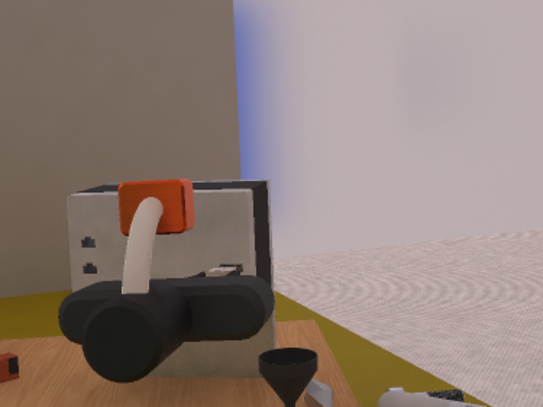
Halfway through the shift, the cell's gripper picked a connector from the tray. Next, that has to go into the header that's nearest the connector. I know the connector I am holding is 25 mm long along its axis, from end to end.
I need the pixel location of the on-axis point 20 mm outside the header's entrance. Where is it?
(225, 273)
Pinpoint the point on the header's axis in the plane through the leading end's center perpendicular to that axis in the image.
(224, 273)
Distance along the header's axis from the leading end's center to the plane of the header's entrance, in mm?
Hard to tell from this far: probably 0 to 32 mm. A closer look would settle it.
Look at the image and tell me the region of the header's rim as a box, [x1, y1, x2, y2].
[219, 263, 243, 272]
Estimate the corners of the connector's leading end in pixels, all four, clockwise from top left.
(212, 267), (236, 266), (236, 275), (213, 276)
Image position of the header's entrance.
(231, 268)
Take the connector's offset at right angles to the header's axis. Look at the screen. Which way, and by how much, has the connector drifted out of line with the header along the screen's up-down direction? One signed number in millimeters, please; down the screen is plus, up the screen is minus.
-1.9 mm
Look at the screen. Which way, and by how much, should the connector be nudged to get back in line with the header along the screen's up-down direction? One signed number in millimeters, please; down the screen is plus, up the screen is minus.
+1.9 mm
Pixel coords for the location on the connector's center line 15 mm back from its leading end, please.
(220, 274)
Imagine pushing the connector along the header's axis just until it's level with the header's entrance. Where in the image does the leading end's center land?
(230, 266)
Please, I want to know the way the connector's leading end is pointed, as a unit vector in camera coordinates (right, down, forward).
[0.12, -0.03, 0.99]
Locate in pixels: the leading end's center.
(224, 271)
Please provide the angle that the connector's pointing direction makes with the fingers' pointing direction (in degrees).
0.0
